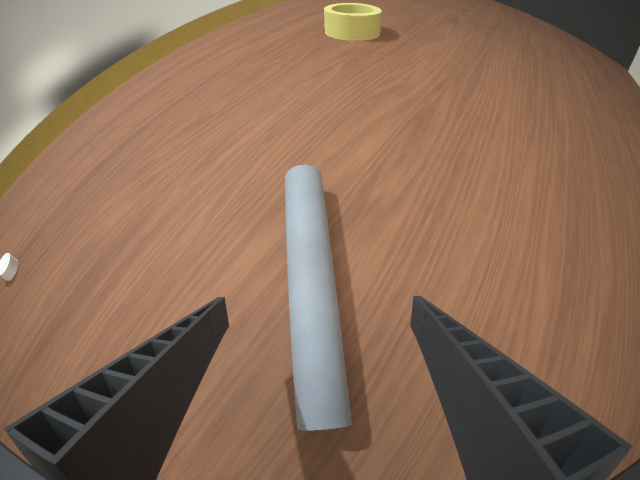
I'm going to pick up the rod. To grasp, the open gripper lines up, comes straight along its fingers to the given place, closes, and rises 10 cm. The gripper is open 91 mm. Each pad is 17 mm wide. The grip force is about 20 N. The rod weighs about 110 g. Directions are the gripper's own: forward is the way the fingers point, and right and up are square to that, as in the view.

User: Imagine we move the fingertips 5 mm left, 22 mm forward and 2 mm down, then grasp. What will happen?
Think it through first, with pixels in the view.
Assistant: Open fingertips: (231, 297) and (393, 297)
Their height above the table: 32 mm
Way in: clear.
The fingers overlap it by 4 mm from their tips.
They meet a corner or a slope.
That's too steep for friction to hold.
Answer: It slips out of the fingers as they lift.

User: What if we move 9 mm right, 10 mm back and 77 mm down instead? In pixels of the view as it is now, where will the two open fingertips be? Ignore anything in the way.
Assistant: (258, 430) and (412, 428)

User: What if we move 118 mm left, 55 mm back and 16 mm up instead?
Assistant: (1, 307) and (109, 335)

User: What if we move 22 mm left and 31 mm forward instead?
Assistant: (210, 287) and (361, 288)
